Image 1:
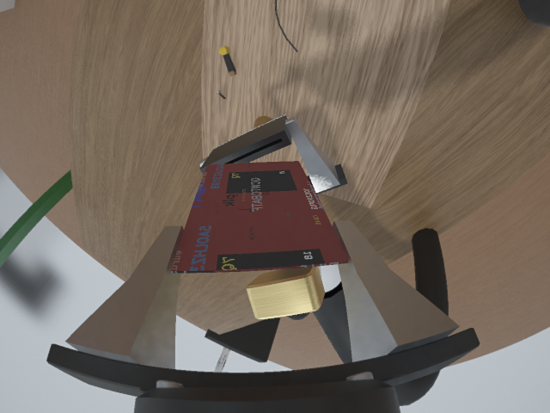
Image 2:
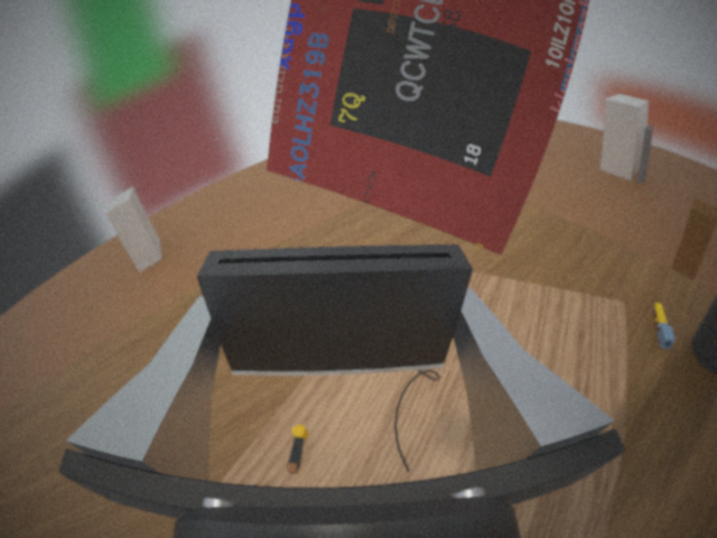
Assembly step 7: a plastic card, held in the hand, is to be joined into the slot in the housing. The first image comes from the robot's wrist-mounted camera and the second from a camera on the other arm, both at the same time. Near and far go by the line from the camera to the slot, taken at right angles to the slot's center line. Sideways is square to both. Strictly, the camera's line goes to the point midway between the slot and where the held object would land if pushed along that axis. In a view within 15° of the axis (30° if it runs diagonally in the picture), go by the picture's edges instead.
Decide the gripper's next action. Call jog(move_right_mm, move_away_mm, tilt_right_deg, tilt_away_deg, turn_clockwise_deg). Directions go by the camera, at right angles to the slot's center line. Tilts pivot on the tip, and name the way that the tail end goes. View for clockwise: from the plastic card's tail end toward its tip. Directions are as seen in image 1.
jog(-7.2, 5.3, -7, 8, -26)
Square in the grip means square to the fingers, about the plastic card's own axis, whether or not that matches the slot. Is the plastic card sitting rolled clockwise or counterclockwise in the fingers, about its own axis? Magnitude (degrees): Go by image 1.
0.3° counterclockwise
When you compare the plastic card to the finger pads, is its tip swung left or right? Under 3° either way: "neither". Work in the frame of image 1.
neither
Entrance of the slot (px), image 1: (242, 156)
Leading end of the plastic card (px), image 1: (253, 163)
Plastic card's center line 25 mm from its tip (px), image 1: (254, 181)
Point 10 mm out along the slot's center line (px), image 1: (239, 163)
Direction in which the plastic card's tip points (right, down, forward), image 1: [-0.08, -0.51, 0.86]
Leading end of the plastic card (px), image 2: (376, 206)
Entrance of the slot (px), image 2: (334, 257)
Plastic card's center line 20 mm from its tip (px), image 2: (400, 110)
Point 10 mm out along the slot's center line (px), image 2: (333, 218)
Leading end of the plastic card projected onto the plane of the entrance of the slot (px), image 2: (373, 261)
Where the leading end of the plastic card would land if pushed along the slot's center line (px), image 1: (256, 153)
